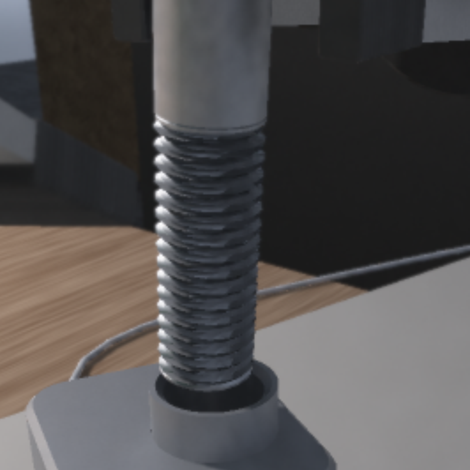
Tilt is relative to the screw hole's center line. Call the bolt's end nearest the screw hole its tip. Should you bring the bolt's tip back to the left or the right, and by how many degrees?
The right, 3°
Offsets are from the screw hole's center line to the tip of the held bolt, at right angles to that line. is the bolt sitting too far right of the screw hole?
no
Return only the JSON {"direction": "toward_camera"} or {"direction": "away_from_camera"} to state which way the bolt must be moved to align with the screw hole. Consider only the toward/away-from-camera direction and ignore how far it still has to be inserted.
{"direction": "toward_camera"}
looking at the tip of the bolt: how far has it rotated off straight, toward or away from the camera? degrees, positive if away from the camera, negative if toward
+4°
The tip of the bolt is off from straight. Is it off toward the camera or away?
away
